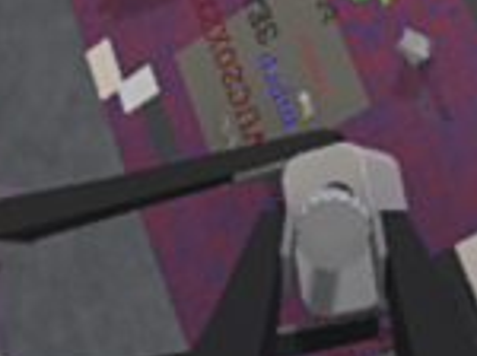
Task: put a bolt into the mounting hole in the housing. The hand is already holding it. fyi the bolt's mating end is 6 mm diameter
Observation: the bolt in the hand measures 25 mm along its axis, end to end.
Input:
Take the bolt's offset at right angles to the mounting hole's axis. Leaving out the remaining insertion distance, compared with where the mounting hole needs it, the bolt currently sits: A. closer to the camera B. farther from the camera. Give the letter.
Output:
A
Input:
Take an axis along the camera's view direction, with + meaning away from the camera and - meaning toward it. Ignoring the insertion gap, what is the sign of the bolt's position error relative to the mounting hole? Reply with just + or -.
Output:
-
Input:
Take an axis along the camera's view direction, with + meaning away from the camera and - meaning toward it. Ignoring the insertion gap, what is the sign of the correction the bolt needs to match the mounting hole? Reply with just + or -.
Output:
+
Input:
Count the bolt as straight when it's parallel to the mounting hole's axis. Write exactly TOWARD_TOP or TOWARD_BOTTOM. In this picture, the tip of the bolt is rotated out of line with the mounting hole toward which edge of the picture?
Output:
TOWARD_TOP
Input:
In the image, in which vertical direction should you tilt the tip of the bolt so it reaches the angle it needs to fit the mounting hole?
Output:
Down
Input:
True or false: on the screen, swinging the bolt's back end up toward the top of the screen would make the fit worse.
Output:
False
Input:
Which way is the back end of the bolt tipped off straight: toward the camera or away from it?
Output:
The back end is tipped toward the camera.
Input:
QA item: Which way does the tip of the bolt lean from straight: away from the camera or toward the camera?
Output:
The tip leans 30° away from the camera.
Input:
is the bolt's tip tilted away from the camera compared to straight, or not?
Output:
yes
